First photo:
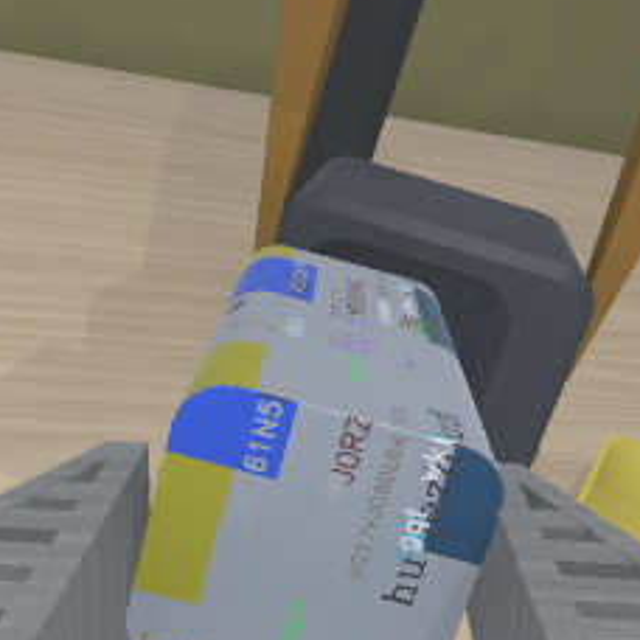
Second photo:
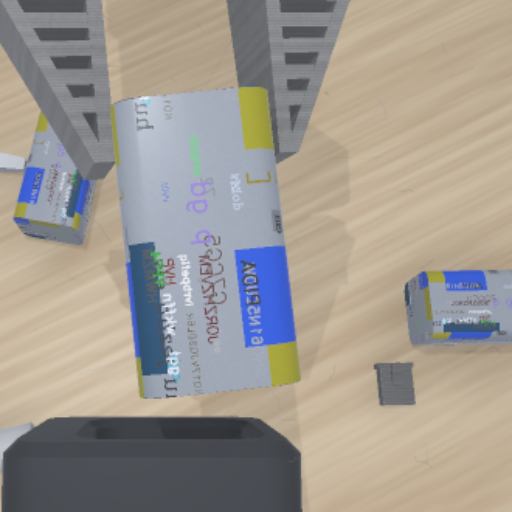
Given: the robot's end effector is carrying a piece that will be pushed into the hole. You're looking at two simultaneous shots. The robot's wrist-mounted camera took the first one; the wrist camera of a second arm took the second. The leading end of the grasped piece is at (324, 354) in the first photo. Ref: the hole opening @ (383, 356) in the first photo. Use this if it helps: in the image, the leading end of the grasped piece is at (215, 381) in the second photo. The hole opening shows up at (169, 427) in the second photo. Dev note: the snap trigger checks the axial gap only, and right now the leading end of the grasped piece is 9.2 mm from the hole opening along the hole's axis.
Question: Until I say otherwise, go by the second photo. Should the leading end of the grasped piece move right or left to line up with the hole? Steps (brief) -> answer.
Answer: Leading end at (215, 381), hole at (169, 427)
Gap along the axis ≈ 9.2 mm
Pushed straight in, it lands at (215, 428)
Its miss has a component of 46.3 px right
Scale that way ≈ 4.95 px/mm
Offset = 46.3 / 4.95 = 9.4 mm
So: Left
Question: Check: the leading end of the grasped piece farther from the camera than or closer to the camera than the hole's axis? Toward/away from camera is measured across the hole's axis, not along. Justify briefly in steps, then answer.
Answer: The second photo: leading end at (215, 381), hole at (169, 427)
The first photo: leading end at (324, 354), hole at (383, 356)
Let g be the gap along the axis, d the offset away from the second photo's camera, and s the offset to the right in the second photo
s ≈ 9.4 mm
In the second photo it looks 9.0 mm out along the axis: 0.99 g + 0.11 d = 9.0
In the first photo it looks 1.6 mm out along the axis: 0.39 g + 0.91 d - 0.13 s = 1.6
Solving: g = 9.2 mm, d = -0.8 mm
So: Closer
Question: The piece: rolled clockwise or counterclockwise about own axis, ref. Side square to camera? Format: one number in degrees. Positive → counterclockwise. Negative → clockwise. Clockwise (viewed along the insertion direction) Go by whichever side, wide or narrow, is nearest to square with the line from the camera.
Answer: +5
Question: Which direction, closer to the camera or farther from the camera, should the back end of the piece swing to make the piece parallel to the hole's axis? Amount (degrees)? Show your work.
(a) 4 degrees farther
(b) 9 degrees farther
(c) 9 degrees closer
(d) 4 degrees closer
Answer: Leading end at (215, 381)
50 mm back along its center line: (188, 139)
If it were straight, that would be at (212, 143)
The difference has a component of 5.4 px closer to the camera
At about 1.46 px/mm, that's 5.4 / 1.46 = 3.7 mm
Its back end leans asin(3.7 / 50) = 4° that way, so its leading end points farther from the camera
So: a
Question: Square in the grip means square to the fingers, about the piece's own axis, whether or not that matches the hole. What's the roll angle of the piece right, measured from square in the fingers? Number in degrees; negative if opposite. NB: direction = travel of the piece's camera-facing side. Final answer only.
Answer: -13
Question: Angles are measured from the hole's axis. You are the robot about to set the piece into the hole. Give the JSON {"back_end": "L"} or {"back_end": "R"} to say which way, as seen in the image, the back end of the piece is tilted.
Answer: {"back_end": "L"}
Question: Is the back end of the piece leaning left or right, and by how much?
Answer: Left, 6°
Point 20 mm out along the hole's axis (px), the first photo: (372, 410)
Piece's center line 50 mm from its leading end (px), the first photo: (310, 532)
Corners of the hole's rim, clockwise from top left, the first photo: (317, 239), (509, 299), (446, 467), (269, 409)
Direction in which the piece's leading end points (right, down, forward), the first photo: [0.05, -0.25, 0.97]
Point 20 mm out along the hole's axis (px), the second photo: (169, 328)
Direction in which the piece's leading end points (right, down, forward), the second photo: [0.11, 0.99, -0.06]
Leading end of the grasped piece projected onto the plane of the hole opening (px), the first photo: (332, 333)
